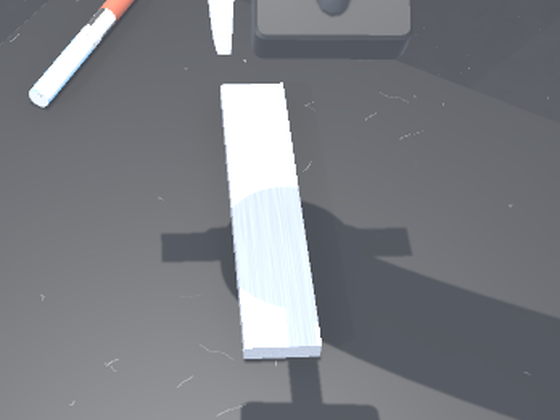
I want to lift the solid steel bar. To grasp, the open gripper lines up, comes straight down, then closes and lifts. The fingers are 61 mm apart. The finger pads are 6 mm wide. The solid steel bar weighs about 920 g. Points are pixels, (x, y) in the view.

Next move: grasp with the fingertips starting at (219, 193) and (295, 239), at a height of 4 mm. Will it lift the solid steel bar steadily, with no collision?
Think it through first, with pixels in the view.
Way in: a finger hits the solid steel bar at (301, 238).
Answer: No
